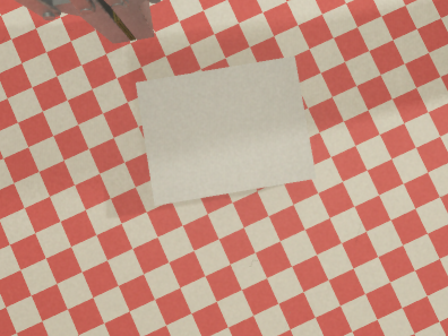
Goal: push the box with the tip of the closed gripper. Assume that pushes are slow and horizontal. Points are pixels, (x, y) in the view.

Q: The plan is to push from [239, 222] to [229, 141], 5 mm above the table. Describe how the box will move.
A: It slides along with almost no turn.
